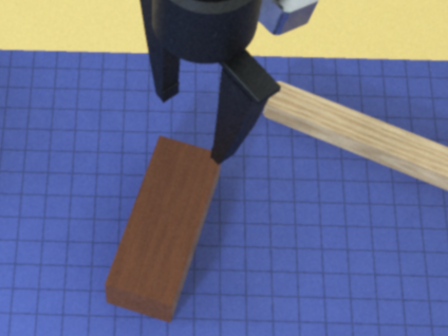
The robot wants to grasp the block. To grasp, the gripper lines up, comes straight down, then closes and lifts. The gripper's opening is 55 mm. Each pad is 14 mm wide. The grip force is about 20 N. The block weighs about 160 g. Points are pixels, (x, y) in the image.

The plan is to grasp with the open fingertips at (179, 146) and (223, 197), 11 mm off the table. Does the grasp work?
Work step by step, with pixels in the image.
Way in: clear.
The fingers overlap it by 30 mm from their tips.
They meet a corner or a slope.
That's too steep for friction to hold.
Answer: No.
